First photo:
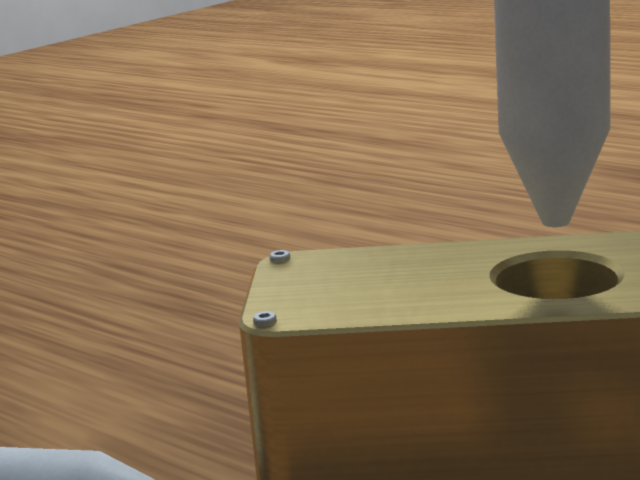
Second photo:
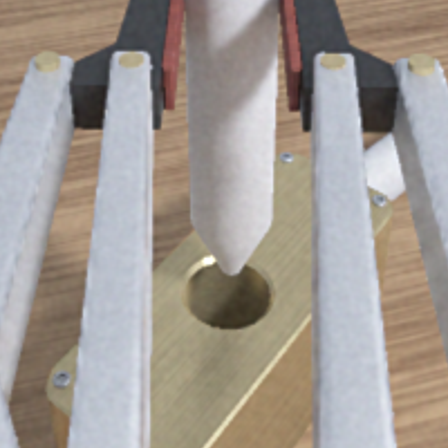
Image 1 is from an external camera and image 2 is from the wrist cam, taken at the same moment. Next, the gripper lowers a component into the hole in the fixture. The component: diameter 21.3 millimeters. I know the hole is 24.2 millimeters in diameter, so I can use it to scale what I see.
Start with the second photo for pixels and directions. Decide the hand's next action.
It's lined up and straight, so push it straight in.
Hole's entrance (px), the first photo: [556, 273]
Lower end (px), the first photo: [555, 222]
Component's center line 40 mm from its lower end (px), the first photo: [551, 21]
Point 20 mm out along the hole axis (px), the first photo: [554, 178]
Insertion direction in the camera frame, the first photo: [0.08, 0.94, 0.33]
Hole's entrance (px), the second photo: [227, 290]
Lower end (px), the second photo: [230, 267]
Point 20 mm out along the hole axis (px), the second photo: [227, 239]
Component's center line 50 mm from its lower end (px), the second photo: [231, 122]
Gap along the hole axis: 10.3 mm
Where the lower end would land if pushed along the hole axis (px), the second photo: [230, 293]
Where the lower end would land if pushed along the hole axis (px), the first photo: [556, 271]
